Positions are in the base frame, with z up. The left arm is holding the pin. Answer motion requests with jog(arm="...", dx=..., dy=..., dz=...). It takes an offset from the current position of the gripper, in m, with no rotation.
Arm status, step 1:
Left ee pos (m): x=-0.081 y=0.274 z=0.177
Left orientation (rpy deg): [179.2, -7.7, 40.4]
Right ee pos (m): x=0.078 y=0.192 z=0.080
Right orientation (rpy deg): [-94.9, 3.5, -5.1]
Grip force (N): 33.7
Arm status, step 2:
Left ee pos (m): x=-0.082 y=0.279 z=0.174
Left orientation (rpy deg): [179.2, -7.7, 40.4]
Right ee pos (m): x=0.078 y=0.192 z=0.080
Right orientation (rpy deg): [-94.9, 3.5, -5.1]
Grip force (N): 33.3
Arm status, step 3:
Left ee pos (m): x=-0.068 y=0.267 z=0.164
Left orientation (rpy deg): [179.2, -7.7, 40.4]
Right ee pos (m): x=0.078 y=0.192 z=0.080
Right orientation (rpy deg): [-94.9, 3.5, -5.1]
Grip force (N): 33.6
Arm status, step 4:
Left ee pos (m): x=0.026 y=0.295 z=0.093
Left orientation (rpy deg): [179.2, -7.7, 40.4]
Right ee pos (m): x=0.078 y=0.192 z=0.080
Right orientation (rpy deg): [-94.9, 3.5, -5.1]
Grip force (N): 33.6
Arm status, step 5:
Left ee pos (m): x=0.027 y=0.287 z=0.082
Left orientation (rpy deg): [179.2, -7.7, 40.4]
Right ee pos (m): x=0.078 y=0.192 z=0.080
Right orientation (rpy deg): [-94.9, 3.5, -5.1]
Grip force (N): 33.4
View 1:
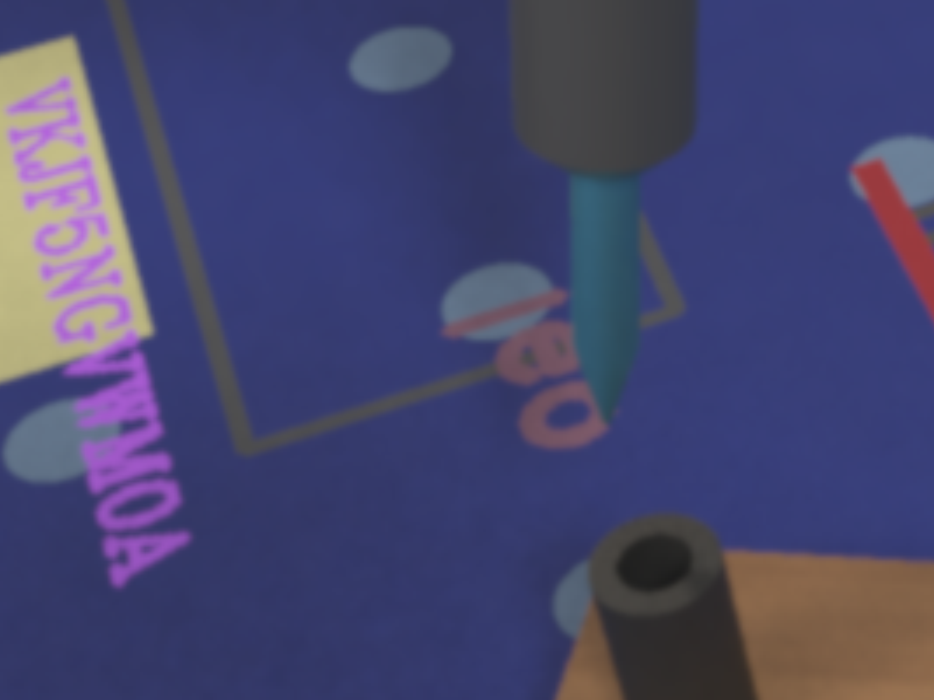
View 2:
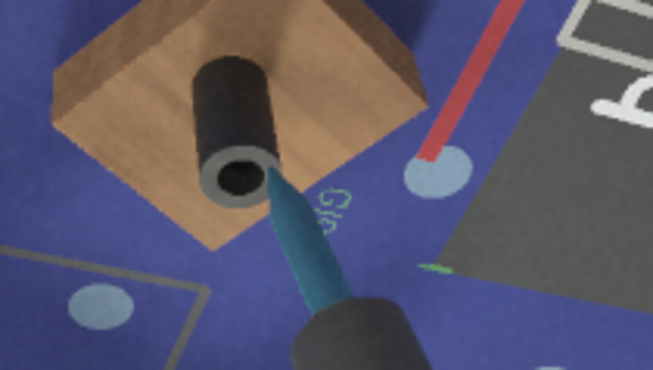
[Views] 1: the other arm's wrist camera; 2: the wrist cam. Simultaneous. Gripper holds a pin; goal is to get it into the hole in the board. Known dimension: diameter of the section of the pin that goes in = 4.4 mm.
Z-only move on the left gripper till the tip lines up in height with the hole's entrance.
jog(arm="left", dx=0.000, dy=0.000, dz=-0.007)
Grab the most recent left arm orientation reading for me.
[179.2, -7.7, 40.4]
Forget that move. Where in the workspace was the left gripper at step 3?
x=-0.068 y=0.267 z=0.164
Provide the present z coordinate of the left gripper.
0.082
